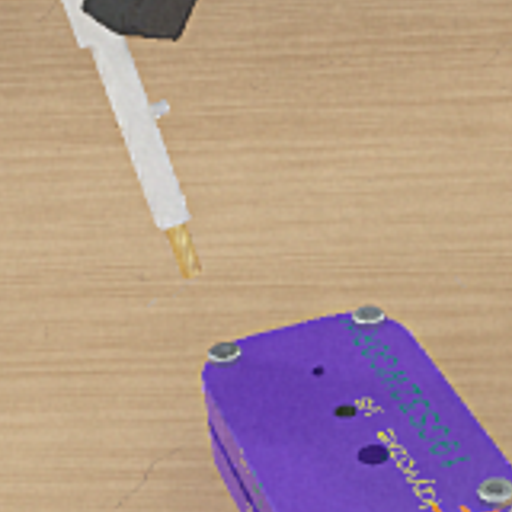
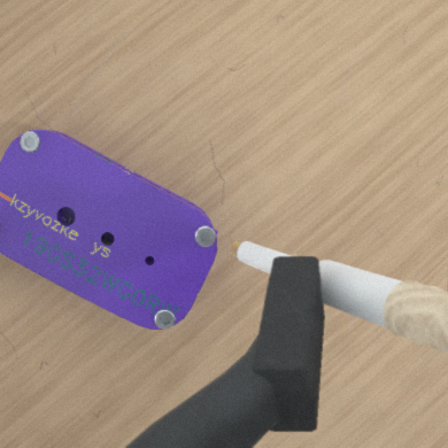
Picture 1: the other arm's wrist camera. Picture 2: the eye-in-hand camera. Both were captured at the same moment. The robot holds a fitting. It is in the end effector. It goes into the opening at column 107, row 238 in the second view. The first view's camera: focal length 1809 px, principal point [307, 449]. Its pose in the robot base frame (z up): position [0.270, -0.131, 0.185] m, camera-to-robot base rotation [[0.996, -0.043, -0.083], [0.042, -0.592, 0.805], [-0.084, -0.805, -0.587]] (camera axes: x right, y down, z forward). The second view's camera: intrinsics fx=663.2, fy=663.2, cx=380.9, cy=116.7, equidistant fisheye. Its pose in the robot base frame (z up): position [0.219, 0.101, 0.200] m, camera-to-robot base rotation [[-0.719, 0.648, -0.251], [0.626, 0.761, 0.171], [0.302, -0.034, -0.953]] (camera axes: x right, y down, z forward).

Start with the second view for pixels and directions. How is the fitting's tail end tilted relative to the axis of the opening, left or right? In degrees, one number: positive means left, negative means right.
-21
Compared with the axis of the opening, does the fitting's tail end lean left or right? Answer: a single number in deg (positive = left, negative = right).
-21
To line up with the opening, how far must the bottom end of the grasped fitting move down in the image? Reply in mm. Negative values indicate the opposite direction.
-0.8
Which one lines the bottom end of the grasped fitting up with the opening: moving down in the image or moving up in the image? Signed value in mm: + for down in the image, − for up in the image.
-0.8
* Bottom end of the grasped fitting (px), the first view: [193, 275]
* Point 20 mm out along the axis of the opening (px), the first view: [336, 306]
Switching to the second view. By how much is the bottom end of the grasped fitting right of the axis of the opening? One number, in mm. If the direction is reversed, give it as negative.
+34.5
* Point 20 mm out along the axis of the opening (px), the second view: [99, 250]
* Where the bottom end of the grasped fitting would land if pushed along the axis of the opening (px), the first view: [202, 341]
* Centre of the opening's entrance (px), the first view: [345, 411]
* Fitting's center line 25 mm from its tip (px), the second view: [284, 266]
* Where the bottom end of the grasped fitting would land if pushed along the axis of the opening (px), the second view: [231, 241]
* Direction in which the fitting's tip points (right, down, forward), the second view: [-0.62, 0.01, 0.78]
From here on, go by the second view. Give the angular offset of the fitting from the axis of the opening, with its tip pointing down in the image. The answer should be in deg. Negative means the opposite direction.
-1
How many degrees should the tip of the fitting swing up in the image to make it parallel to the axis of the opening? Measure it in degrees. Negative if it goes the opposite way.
-1
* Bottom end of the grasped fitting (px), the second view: [235, 248]
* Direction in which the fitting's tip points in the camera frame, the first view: [0.32, 0.89, 0.33]
